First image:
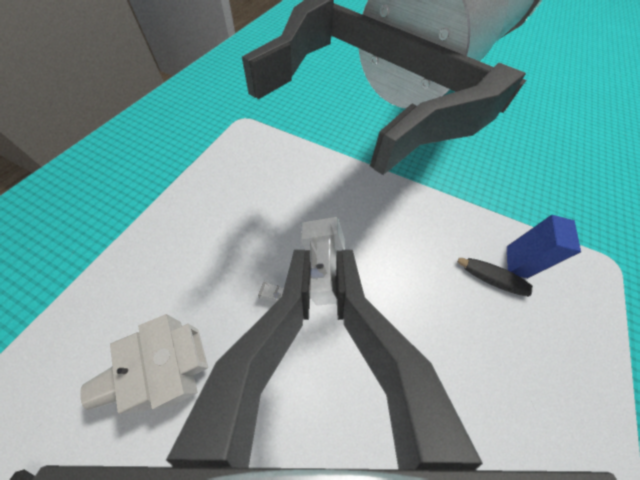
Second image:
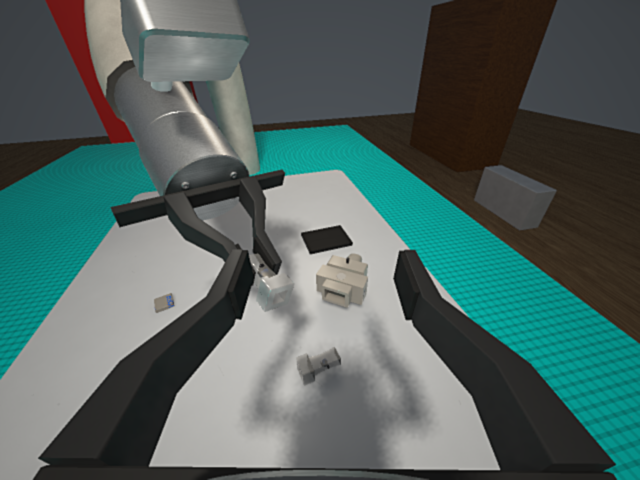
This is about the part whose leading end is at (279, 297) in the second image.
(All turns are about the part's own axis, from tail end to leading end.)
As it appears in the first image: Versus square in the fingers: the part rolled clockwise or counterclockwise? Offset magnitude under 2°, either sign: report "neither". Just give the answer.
Counterclockwise
